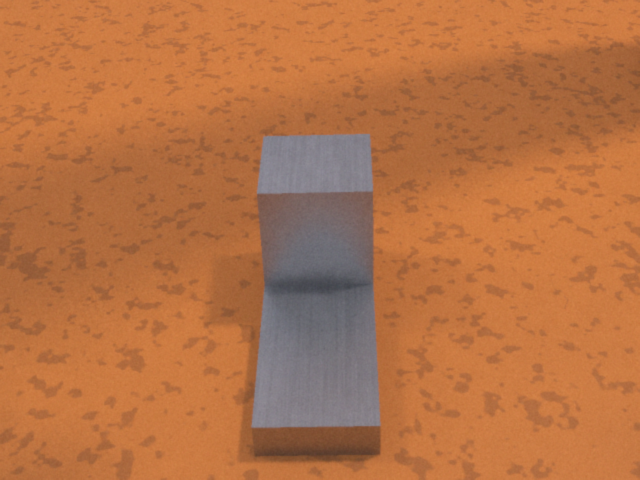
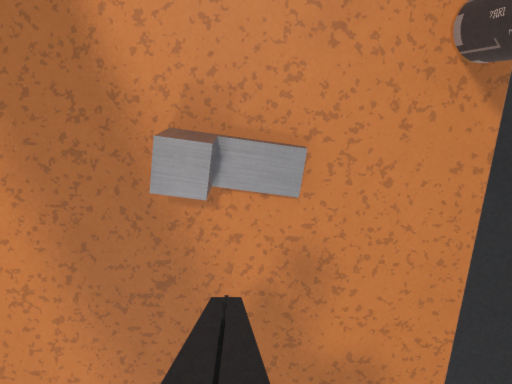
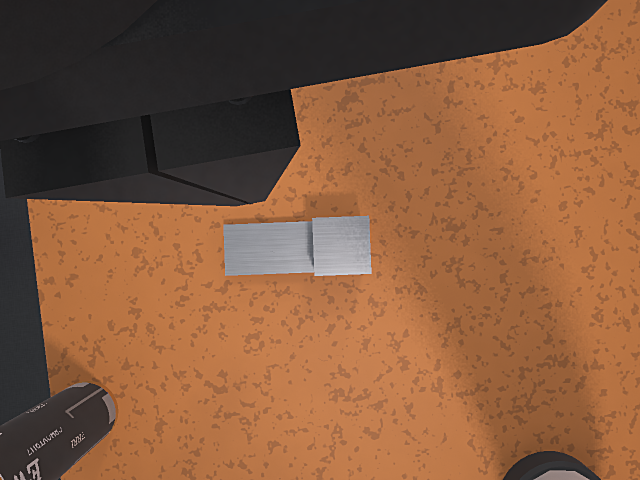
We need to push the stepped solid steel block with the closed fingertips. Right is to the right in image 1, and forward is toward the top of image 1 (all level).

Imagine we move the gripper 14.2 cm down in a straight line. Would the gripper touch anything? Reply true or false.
false
